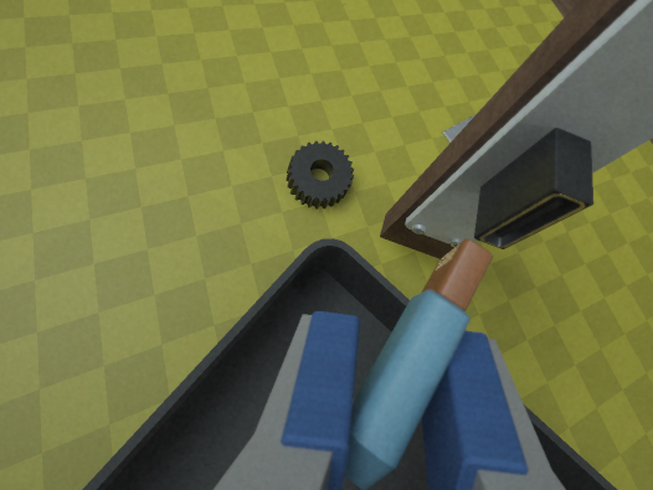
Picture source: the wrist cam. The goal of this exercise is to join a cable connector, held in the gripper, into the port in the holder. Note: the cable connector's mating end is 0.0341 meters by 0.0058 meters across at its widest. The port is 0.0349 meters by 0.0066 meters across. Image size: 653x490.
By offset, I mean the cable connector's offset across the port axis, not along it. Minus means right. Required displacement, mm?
-13.4 mm
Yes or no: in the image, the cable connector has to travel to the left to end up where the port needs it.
No
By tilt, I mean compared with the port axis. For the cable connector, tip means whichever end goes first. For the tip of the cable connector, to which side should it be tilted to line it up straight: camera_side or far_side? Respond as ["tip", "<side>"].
["tip", "far_side"]
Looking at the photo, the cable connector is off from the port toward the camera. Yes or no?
Yes
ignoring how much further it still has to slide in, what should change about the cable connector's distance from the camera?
make it farther
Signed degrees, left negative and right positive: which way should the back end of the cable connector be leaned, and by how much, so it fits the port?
+20°
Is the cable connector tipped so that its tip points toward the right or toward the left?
Its tip points toward the right.
